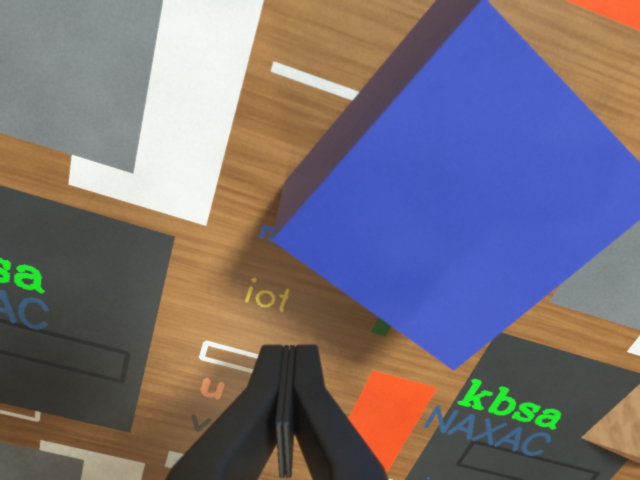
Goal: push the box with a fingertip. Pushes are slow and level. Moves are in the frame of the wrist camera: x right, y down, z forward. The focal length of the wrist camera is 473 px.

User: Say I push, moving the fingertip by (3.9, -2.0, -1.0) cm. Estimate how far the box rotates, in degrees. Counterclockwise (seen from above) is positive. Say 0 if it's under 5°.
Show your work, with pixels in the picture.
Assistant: The push goes from (290, 370) to (429, 308).
In the picture, it goes mostly right.
The center of mass is at (445, 187). Projected to the push's height, it's at (458, 207).
The push's line passes below the center of mass.
Pushing right, below the center of mass, turns it counterclockwise.
Answer: 20

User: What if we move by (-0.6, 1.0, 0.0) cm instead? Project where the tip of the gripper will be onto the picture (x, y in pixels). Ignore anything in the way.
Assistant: (271, 403)
